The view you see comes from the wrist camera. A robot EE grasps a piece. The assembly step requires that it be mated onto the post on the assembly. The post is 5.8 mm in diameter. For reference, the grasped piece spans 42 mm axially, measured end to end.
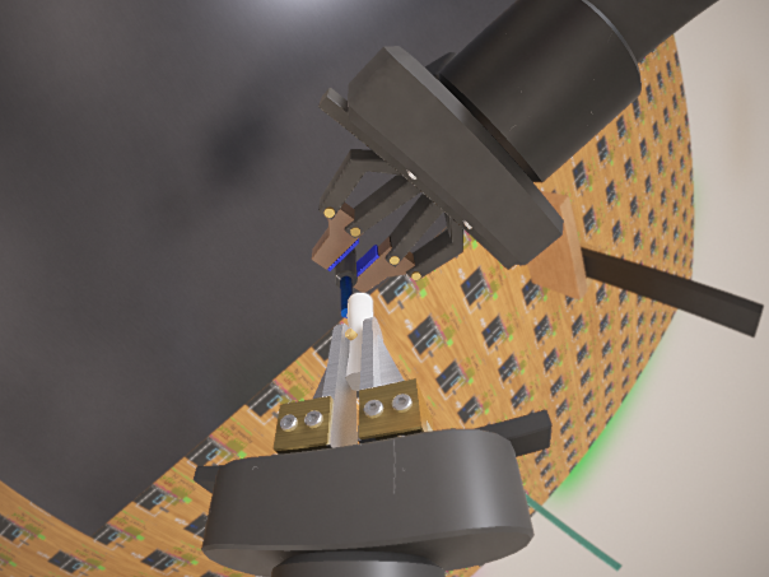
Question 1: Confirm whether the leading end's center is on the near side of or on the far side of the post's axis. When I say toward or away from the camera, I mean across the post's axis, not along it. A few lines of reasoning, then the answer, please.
Leading end at (360, 301), post at (347, 313)
Gap along the axis ≈ 0.5 mm
Pushed straight on, it lands at (360, 301)
Its miss has a component of 11.3 px to the near side
Scale that way ≈ 1.8 px/mm
Offset = 11.3 / 1.8 = 6.3 mm
Answer: near side

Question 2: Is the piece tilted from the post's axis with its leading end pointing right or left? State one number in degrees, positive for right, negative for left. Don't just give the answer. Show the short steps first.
Leading end at (360, 301)
30 mm back along its center line: (359, 355)
If it were straight, that would be at (364, 354)
The difference has a component of 5.2 px left
At about 2.77 px/mm, that's 5.2 / 2.77 = 1.9 mm
Its back end leans asin(1.9 / 30) = 4° that way, so its leading end points right
Answer: 4

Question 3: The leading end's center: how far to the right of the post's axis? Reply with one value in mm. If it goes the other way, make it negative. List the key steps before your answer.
Leading end at (360, 301), post at (347, 313)
Gap along the axis ≈ 0.5 mm
Pushed straight on, it lands at (360, 301)
Its miss has a component of 13.3 px right
Scale that way ≈ 2.36 px/mm
Offset = 13.3 / 2.36 = 5.6 mm
Answer: 5.6

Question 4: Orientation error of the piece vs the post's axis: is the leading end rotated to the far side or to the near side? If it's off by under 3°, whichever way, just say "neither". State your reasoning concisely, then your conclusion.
If it were straight, the piece would be seen about 40° from end-on
It's seen about 40° from end-on
Its back end leans 40 - 40 = 0°
Answer: neither

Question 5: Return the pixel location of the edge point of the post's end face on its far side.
(348, 318)

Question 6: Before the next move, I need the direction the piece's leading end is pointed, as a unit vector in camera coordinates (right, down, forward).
[-0.02, -0.59, 0.81]
